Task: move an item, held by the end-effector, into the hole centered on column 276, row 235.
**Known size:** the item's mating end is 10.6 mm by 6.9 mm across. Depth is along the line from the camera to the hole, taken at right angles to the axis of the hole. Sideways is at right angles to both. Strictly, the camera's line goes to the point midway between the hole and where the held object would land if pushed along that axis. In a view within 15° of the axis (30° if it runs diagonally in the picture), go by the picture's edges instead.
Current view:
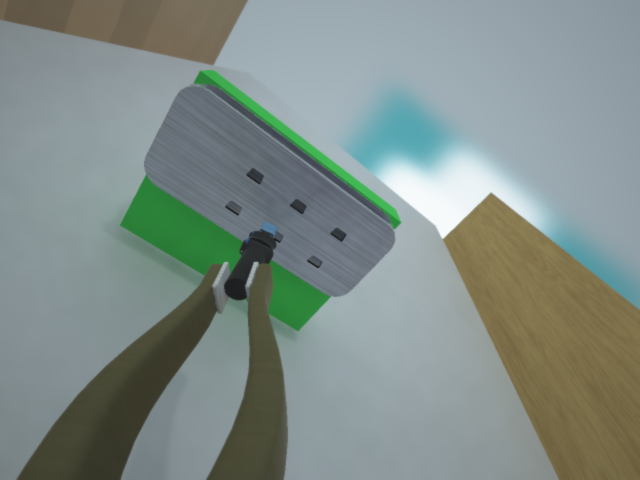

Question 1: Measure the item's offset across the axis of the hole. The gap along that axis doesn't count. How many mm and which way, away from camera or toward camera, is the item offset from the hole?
11.2 mm toward the camera.
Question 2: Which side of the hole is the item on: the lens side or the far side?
the lens side
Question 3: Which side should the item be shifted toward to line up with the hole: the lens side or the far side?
the far side
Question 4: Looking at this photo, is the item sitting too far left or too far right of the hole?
It's sitting too far left.
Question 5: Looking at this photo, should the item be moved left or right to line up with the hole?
It should be moved right.
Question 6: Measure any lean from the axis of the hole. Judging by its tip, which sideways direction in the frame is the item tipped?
Right
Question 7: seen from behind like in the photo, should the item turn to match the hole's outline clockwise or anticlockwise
clockwise
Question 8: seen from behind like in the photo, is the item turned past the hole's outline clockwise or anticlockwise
anticlockwise
